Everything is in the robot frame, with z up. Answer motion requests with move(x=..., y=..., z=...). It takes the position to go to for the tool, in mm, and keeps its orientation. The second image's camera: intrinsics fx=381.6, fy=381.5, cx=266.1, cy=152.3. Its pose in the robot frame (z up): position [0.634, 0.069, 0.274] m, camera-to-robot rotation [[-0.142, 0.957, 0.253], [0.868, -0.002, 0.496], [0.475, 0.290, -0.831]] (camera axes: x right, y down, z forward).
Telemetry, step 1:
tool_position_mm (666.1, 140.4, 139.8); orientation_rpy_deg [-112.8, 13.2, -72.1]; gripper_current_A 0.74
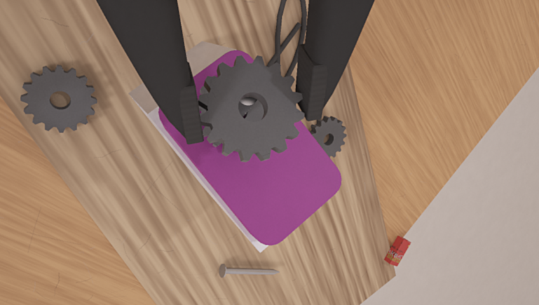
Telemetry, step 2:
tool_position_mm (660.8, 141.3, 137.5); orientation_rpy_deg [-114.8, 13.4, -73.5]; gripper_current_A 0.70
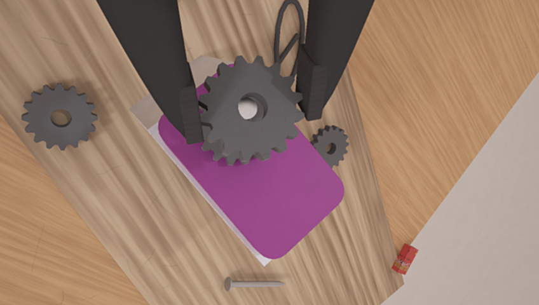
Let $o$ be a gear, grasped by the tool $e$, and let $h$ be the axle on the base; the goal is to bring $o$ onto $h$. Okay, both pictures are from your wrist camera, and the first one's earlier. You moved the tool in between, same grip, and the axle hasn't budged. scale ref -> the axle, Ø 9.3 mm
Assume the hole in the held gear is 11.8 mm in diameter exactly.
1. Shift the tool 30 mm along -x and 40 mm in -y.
move(x=630.8, y=101.3, z=137.5)
